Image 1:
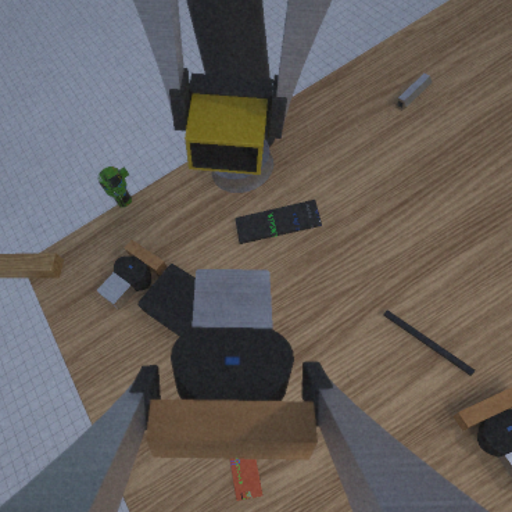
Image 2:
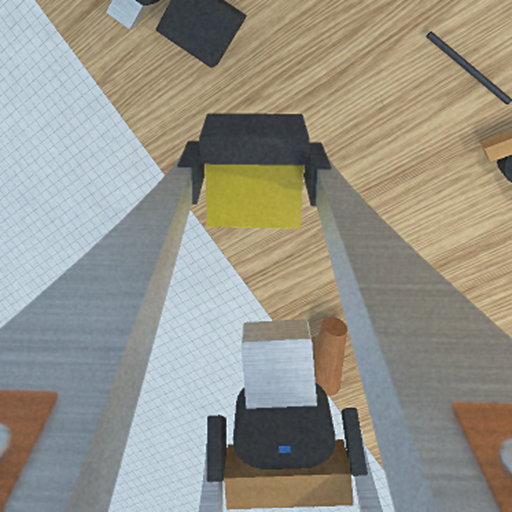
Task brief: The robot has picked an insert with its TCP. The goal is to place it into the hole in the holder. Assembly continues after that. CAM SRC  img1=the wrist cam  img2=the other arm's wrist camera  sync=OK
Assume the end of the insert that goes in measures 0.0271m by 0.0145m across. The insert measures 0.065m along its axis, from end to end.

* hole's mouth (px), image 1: [224, 158]
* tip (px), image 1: [232, 281]
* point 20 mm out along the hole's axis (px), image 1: [218, 198]
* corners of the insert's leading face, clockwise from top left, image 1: [197, 268], [267, 269], [264, 292], [199, 291]
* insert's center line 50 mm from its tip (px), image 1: [231, 403]
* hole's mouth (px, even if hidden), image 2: [253, 213]
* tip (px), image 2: [275, 330]
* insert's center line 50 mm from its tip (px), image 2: [285, 451]
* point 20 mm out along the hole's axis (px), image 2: [253, 260]
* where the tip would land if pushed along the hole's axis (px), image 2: [278, 208]
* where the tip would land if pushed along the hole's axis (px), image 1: [245, 164]
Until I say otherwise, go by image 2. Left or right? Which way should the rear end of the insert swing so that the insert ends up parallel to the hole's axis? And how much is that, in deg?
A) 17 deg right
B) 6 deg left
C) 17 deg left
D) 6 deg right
B
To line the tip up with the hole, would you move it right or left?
left
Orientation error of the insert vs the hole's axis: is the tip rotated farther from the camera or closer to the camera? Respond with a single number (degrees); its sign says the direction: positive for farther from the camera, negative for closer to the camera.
+14
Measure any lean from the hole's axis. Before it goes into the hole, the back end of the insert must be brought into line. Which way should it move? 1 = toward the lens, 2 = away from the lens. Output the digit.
2
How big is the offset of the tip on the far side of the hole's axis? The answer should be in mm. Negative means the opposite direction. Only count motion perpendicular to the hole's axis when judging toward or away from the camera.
+3.5
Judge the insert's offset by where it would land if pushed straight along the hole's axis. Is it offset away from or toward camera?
Away
